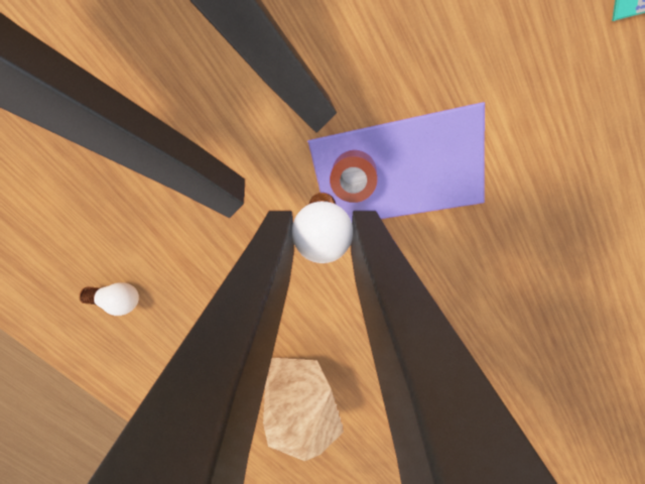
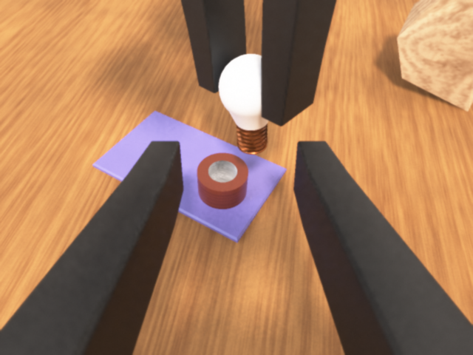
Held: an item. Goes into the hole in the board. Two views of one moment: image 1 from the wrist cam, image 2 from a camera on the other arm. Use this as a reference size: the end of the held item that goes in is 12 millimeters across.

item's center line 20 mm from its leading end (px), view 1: (322, 225)
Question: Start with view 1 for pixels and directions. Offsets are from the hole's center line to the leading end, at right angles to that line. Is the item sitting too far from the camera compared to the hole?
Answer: Yes
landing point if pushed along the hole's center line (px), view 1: (327, 187)
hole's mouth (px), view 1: (353, 180)
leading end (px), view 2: (252, 145)
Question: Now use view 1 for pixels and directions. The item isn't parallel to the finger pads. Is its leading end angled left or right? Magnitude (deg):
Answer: 0 degrees
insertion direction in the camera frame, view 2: [-0.04, 0.65, 0.76]
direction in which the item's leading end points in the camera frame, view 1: [0.00, -0.49, 0.87]
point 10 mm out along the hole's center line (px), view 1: (352, 187)
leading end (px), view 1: (322, 204)
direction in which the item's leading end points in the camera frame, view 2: [0.05, 0.71, 0.70]
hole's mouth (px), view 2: (222, 171)
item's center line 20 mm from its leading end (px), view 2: (251, 101)
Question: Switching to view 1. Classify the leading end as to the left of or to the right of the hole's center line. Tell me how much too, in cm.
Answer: 1.13 cm left
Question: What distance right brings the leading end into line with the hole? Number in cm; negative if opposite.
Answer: 1.13
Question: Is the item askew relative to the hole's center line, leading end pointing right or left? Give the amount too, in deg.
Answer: 7 degrees left
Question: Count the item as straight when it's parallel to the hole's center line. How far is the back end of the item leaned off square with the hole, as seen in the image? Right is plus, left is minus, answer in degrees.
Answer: 7°
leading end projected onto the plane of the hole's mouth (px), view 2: (248, 181)
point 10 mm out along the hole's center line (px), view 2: (222, 155)
